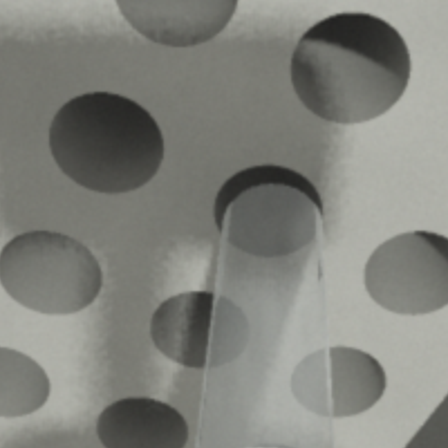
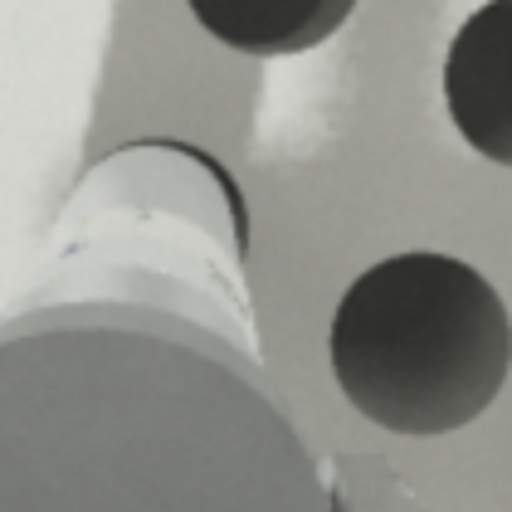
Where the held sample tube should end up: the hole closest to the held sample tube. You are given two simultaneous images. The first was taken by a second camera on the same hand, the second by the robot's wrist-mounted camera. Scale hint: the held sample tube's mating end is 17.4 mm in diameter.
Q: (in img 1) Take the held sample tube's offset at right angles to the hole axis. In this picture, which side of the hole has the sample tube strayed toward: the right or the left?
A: It has strayed toward the right.
